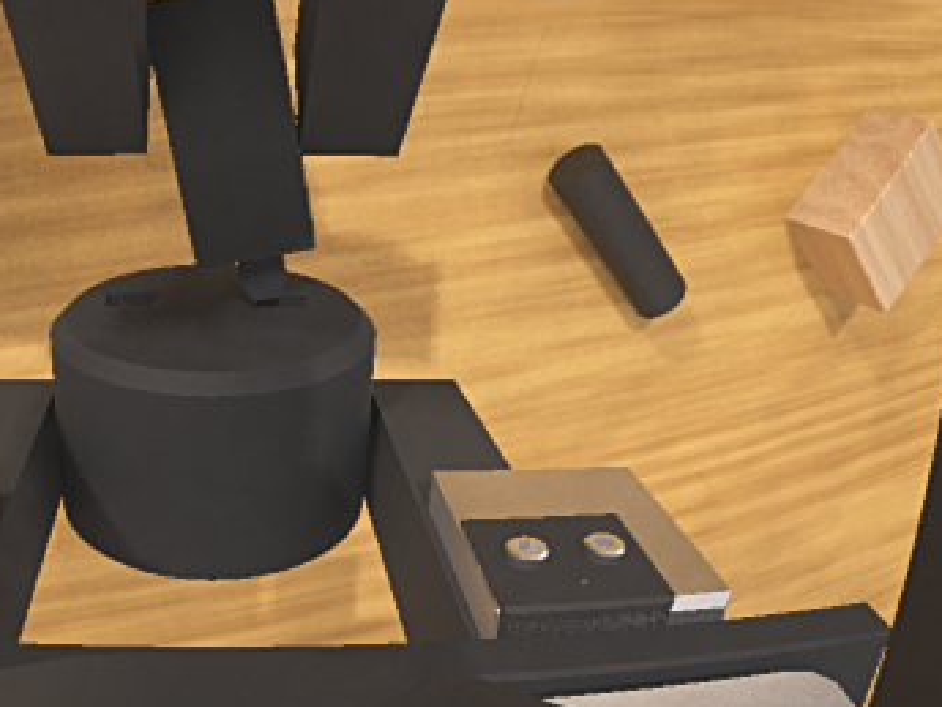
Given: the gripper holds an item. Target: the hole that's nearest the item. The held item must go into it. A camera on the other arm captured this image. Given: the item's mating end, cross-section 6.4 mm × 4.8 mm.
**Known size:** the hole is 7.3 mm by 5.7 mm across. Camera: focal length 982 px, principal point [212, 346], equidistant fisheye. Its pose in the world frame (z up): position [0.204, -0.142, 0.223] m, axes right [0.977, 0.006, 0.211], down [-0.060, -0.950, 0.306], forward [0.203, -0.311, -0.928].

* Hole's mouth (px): [280, 299]
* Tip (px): [267, 297]
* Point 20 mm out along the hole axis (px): [283, 167]
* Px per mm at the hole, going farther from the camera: 2.4
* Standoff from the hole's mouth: 1.8 mm
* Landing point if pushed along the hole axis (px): [267, 309]
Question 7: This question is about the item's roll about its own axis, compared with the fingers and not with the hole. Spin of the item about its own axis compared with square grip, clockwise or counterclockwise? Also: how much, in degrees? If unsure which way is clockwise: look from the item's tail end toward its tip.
Hard to tell from this view: somewhere between 16° clockwise and 13° counterclockwise. I'd look again from closer, or from another side.
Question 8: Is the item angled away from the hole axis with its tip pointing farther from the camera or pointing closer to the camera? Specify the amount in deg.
Closer, 9°
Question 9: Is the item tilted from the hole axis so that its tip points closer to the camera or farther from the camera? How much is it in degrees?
Closer, 9°
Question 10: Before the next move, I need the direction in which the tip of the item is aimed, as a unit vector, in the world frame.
[0.18, -0.98, 0.12]
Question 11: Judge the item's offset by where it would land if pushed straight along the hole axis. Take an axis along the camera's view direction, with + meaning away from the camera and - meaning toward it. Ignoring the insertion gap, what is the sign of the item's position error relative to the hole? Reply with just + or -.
-
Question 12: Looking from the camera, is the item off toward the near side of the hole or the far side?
Near side
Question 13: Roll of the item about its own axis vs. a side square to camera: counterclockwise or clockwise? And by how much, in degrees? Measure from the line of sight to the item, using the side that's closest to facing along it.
Unclear from this view: probably between 9° clockwise and 20° counterclockwise. I'd look again from closer, or from another side.
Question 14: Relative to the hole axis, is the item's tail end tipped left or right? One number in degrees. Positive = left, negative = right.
12
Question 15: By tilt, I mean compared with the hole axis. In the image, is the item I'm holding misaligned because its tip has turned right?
Yes
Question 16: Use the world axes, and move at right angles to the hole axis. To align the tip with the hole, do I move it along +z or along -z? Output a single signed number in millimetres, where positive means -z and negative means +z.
3.4
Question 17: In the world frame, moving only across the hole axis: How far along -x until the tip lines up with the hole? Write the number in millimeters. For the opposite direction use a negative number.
-2.9
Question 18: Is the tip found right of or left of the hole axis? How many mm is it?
Left, 1.9 mm
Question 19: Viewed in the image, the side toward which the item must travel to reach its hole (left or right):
Right
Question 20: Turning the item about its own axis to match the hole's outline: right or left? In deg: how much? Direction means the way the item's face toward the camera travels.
Can't tell exactly from this view: somewhere between 21° left and 8° right. A closer look or another angle would help.
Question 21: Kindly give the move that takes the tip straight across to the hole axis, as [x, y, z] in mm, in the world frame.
[2.9, 0.4, -3.4]
